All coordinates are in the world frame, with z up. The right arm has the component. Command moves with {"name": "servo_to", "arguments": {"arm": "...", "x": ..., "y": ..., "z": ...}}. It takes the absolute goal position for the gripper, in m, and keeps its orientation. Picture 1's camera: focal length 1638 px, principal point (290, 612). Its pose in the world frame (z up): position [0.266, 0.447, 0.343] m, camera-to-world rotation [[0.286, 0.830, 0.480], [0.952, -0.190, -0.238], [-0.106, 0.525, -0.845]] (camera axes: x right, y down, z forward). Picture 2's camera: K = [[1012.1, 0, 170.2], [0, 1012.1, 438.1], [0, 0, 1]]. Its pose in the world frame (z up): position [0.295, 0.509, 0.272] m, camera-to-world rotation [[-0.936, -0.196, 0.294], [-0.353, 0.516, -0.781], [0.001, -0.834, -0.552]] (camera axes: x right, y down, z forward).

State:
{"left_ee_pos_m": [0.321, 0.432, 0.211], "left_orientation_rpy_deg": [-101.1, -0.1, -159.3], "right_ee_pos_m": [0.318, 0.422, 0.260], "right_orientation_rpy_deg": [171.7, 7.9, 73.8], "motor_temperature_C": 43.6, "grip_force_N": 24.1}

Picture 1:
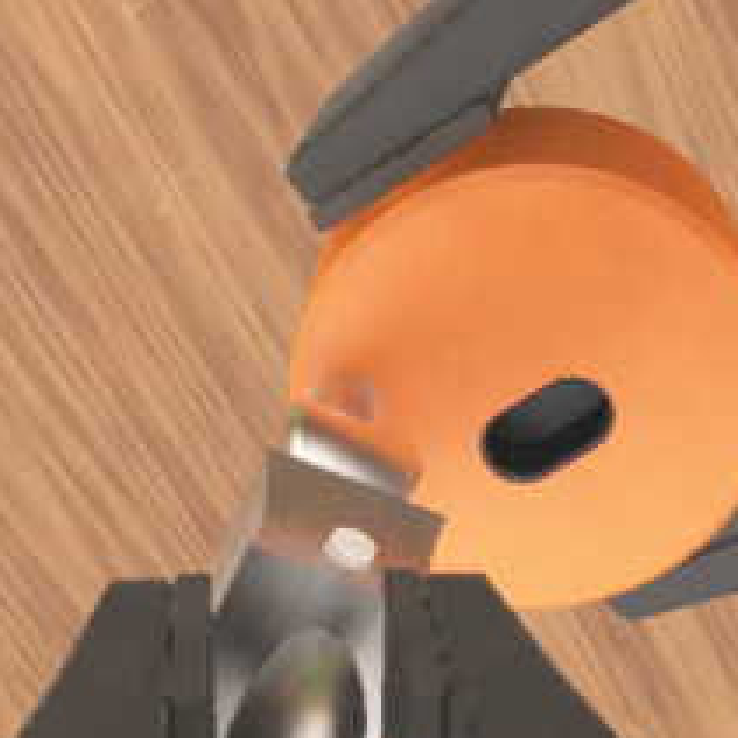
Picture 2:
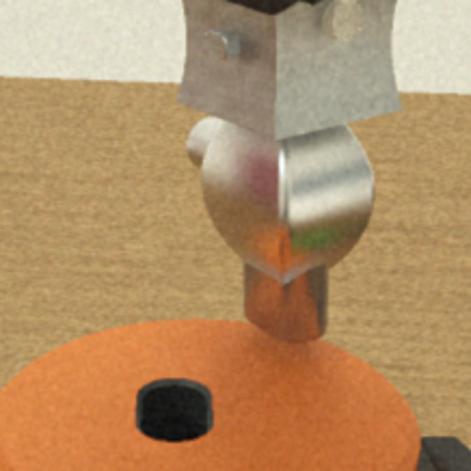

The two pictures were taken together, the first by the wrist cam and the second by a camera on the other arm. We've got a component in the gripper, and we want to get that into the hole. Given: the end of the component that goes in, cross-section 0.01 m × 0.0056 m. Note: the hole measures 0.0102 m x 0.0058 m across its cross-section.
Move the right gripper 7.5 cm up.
{"name": "servo_to", "arguments": {"arm": "right", "x": 0.318, "y": 0.422, "z": 0.335}}
